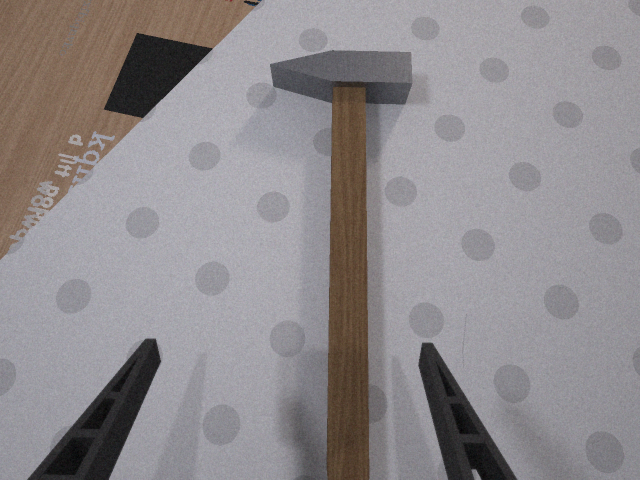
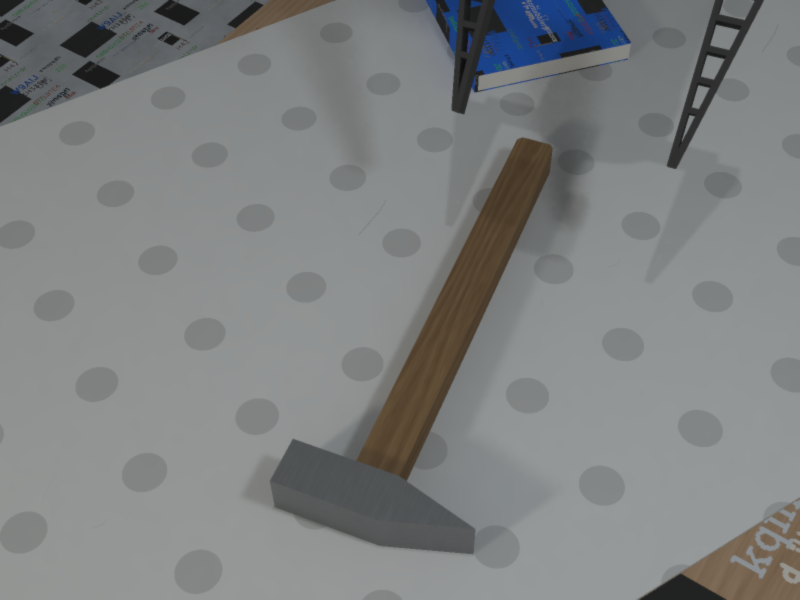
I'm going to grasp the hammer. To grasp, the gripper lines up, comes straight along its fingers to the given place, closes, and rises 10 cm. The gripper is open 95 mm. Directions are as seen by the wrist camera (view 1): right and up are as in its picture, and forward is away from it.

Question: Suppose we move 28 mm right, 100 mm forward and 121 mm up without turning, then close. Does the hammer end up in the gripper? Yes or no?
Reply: Yes

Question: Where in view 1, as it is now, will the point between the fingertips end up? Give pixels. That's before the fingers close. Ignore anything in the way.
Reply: (348, 106)

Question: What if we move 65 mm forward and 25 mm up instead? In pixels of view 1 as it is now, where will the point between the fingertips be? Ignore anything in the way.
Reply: (298, 269)

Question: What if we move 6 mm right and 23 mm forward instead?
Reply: (307, 337)

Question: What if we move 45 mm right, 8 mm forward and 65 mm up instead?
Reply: (408, 176)

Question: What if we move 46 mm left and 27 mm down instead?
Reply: (163, 425)
